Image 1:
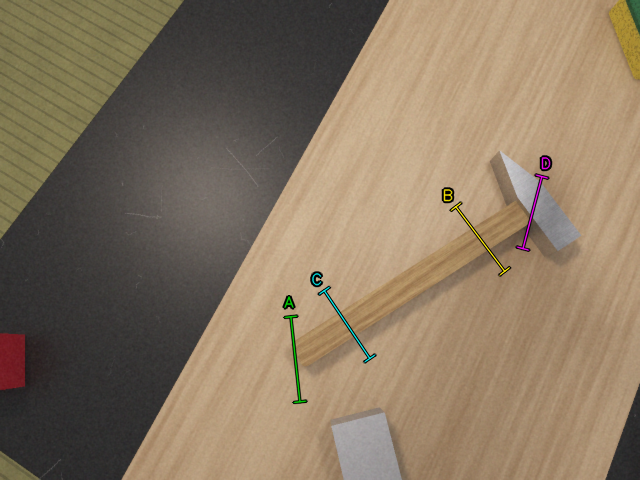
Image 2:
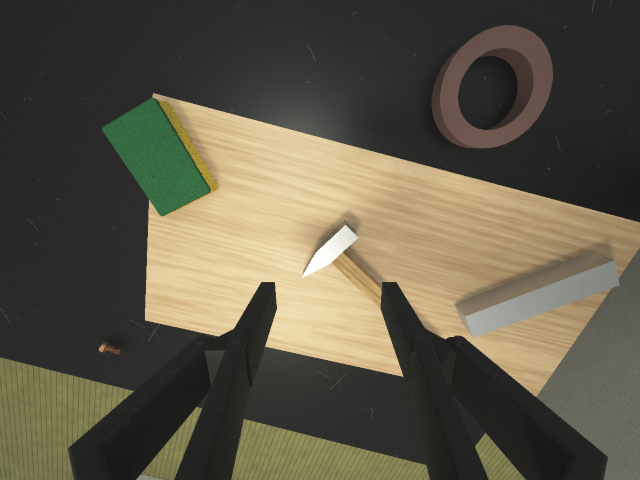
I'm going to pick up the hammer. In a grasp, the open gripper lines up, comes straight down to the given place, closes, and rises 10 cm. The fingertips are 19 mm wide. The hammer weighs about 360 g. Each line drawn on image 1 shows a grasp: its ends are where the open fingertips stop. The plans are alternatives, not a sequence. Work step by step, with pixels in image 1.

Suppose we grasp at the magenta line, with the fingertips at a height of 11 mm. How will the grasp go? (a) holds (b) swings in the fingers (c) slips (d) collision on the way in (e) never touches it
Open fingertips: [522, 248] and [541, 176]
Way in: clear.
The fingers overlap it by 13 mm from their tips.
Width at the pads: 43 mm
Once gripped, the pads press on it about 30° from head-on.
Weight: about 360 g
Center of mass: [518, 218], 13 mm horizontally from the middle of where it's gripped
The pads can hold that.
Answer: a

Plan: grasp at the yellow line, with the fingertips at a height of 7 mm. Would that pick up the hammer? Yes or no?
Open fingertips: [455, 206] and [504, 271]
Way in: clear.
The fingers overlap it by 11 mm from their tips.
Width at the pads: 21 mm
Once gripped, the pads press on it head-on.
Weight: about 360 g
Center of mass: [518, 218], 34 mm horizontally from the middle of where it's gripped
The pads can hold that.
Answer: Yes
